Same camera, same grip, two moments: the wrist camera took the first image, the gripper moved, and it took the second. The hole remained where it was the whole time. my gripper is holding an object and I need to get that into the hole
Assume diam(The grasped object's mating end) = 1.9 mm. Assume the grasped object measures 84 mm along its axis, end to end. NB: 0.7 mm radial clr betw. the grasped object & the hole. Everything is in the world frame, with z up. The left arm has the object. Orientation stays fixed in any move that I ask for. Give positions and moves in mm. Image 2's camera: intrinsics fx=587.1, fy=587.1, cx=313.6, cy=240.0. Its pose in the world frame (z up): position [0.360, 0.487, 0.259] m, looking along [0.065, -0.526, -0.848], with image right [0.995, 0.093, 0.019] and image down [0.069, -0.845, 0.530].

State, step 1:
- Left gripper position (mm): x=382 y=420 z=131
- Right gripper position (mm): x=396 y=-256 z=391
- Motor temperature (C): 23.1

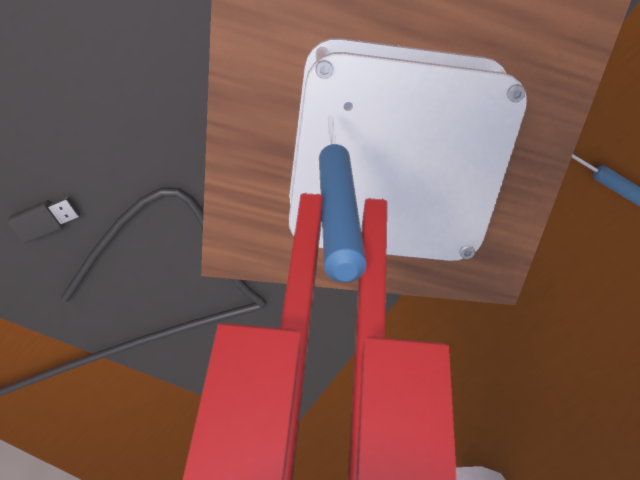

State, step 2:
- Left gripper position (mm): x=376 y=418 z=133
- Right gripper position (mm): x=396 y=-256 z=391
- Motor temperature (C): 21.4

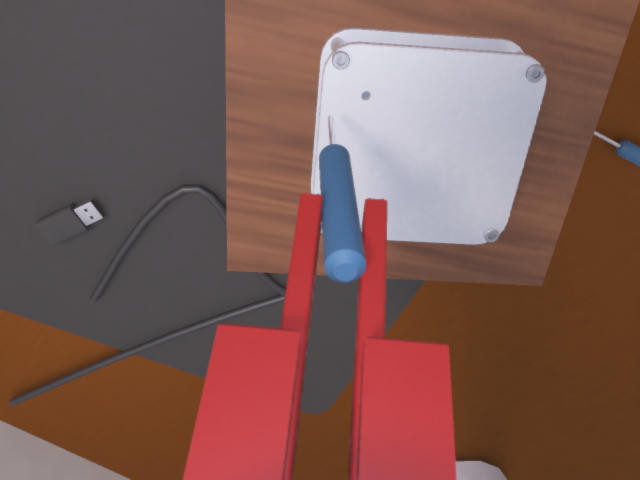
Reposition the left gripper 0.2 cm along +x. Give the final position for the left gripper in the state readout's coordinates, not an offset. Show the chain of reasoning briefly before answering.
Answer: Now at x=376 y=418 z=133
Move by x=2 y=0 z=0
x: 376 + 2 = 378
y: 418 + 0 = 418
z: 133 + 0 = 133
So: x=378 y=418 z=133
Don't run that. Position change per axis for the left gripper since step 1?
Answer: x=-6 y=-2 z=2
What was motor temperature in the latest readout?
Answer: 21.4 C
